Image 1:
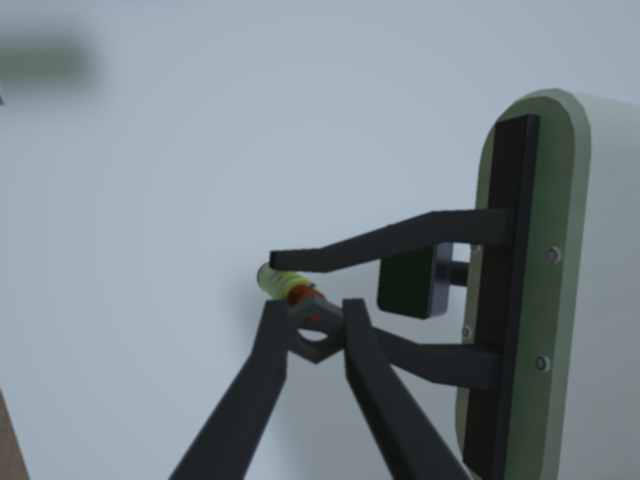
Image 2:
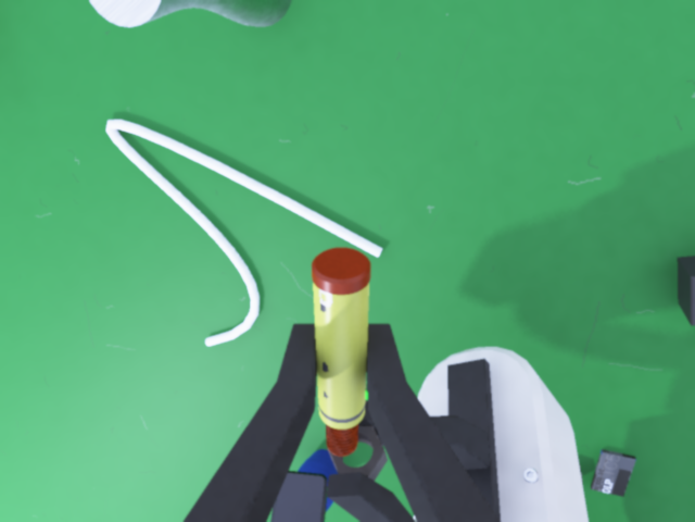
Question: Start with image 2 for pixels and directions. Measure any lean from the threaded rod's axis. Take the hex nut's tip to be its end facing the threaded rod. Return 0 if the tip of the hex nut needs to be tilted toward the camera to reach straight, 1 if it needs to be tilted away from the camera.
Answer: 1
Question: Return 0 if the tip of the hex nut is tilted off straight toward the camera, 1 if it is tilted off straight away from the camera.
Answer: 0
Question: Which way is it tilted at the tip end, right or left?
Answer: left
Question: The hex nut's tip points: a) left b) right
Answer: a
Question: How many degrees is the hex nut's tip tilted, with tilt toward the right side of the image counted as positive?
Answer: -9°
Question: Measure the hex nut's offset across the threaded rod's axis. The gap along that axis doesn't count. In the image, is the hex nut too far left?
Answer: No
